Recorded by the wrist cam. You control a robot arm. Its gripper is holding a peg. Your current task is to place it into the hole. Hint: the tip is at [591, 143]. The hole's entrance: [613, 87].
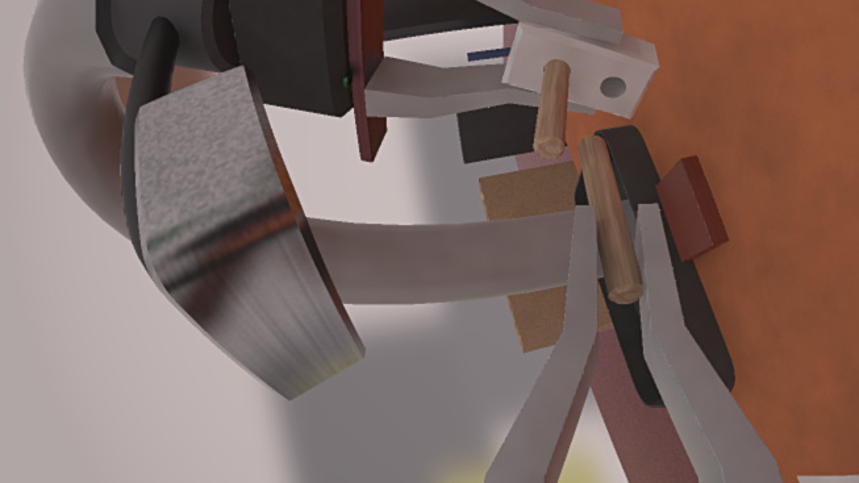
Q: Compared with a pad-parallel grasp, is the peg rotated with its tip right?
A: no
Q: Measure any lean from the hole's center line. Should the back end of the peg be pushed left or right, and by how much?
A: Left, 8°
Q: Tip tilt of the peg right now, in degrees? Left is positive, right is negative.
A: +8°
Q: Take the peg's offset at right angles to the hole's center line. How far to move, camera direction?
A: 3 mm toward the camera.
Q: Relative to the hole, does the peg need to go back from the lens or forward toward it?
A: Forward toward the lens, 3 mm.
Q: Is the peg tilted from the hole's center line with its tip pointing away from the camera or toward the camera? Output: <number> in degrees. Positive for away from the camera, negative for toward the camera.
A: 1
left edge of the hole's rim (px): [600, 88]
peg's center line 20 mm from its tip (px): [603, 196]
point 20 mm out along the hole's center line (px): [616, 128]
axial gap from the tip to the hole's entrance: 23 mm
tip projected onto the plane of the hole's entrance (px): [590, 95]
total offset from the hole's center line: 8 mm
